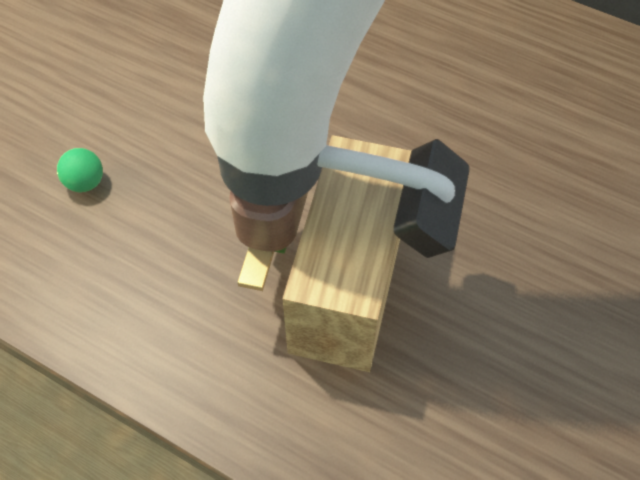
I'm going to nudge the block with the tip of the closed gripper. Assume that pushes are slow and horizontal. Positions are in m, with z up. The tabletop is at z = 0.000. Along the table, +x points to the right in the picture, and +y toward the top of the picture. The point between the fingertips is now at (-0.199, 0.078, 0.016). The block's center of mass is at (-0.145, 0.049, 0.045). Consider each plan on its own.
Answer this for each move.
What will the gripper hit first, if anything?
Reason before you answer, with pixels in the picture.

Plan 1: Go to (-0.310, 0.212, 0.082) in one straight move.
Path of the gripper's tip: (278, 240) to (137, 48)
Height above the table: 0.016 m to 0.082 m
Nothing is in the way.
Answer: Nothing

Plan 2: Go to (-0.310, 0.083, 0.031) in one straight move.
Path of the gripper's tip: (278, 240) to (130, 223)
Height above the table: 0.016 m to 0.031 m
Nothing is in the way.
Answer: Nothing

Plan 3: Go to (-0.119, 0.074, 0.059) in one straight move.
Path of the gripper's tip: (278, 240) to (388, 214)
Height above the table: 0.016 m to 0.059 m
After 0.009 m, the body of the gripper hits the block at (307, 231).
Answer: The block

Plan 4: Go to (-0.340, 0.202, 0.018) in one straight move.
Path of the gripper's tip: (278, 240) to (114, 111)
Height above the table: 0.016 m to 0.018 m
Nothing is in the way.
Answer: Nothing
